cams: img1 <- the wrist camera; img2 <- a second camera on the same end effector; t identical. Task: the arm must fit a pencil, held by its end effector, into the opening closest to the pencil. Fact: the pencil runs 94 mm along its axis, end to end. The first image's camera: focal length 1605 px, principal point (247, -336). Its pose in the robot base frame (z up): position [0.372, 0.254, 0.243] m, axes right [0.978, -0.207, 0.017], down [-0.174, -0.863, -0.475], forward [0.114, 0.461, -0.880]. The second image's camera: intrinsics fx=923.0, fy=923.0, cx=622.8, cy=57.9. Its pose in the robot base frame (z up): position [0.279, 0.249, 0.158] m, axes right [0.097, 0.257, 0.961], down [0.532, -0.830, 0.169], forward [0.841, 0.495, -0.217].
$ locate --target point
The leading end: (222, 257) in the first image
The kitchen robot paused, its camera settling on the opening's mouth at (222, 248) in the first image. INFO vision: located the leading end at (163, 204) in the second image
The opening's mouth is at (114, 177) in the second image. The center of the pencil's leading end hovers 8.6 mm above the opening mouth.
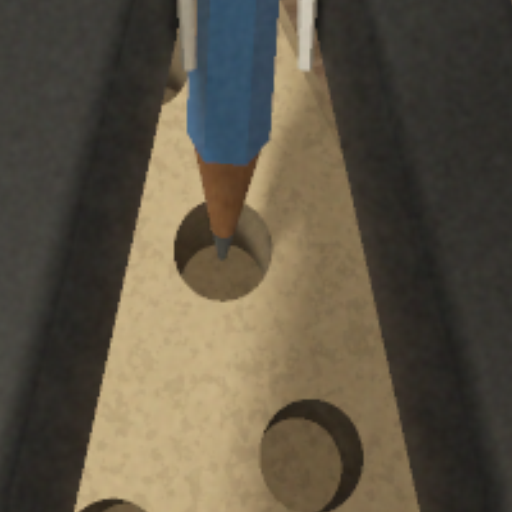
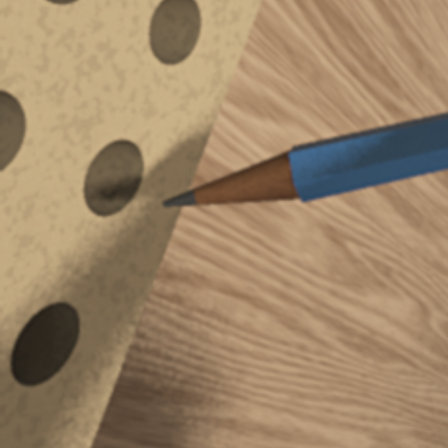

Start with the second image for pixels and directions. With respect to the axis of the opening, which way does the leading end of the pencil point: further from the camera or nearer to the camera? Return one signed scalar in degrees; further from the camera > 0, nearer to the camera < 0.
-17.4

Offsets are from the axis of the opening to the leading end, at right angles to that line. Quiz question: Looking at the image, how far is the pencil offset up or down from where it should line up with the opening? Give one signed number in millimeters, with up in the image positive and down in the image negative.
-1.7 mm

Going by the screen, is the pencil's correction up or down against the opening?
The correction is up on the screen.

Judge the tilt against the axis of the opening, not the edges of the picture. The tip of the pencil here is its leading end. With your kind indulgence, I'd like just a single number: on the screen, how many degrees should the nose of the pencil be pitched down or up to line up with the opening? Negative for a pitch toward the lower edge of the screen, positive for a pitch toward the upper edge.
+27.0°

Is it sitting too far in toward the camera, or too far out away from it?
Too far in toward the camera
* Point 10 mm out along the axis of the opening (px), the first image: (223, 232)
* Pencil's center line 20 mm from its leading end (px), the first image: (229, 103)
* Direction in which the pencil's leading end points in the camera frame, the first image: [-0.04, 0.87, 0.50]
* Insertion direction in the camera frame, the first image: [-0.02, 0.47, 0.88]
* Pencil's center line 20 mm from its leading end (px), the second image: (330, 166)
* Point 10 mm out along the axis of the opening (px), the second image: (183, 193)
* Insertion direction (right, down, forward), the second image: [-0.96, -0.17, 0.22]
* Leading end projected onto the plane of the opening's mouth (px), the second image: (104, 190)
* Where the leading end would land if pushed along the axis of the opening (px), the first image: (221, 270)
